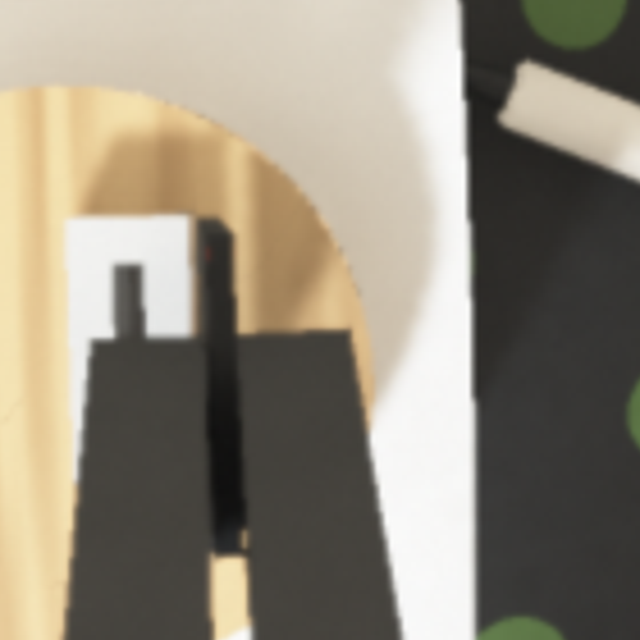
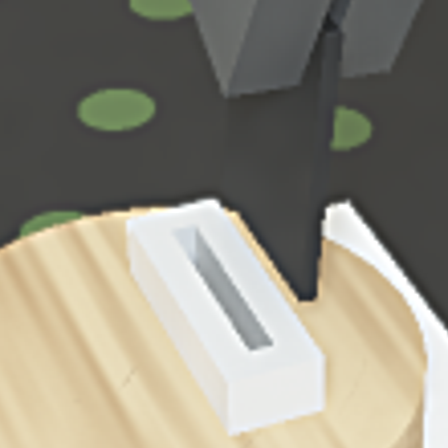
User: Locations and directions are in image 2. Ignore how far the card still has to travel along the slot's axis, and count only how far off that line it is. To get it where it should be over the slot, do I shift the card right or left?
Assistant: left

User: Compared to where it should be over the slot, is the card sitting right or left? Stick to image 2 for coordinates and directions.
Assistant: right

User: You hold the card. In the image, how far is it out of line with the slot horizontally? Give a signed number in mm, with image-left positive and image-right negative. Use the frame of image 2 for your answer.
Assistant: -5.5 mm

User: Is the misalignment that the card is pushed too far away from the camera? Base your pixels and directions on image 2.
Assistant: Yes

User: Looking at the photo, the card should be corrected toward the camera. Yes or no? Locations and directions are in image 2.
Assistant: Yes

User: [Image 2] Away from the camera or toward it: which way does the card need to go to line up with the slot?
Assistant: toward

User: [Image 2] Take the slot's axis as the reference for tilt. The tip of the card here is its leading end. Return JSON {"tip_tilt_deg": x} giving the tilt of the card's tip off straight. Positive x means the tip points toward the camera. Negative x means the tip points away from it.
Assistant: {"tip_tilt_deg": 3}

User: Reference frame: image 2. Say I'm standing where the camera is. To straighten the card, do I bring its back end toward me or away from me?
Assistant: Toward

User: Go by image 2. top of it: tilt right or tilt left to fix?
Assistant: left

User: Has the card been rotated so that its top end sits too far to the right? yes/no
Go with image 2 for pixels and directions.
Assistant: yes
